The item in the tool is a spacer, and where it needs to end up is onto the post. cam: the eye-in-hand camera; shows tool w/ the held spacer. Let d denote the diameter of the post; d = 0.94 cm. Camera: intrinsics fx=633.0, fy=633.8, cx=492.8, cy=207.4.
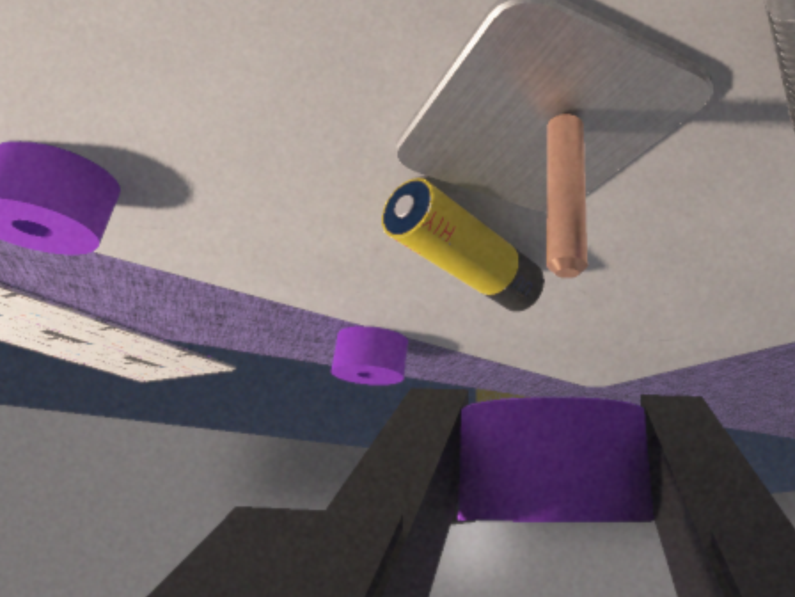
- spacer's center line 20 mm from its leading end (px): x=554, y=516
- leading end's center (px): x=551, y=410
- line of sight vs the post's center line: 66 degrees
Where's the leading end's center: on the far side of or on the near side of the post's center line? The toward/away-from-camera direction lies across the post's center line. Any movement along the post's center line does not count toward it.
far side
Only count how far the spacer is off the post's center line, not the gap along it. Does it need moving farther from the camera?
No.
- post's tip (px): x=567, y=273
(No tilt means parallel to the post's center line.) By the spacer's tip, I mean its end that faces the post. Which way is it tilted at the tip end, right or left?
left
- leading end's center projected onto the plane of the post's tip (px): x=551, y=279
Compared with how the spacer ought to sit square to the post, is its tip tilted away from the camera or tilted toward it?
Toward it
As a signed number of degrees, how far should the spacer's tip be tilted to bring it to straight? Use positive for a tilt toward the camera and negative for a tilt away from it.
-5°
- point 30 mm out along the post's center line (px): x=568, y=408
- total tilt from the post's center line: 5 degrees
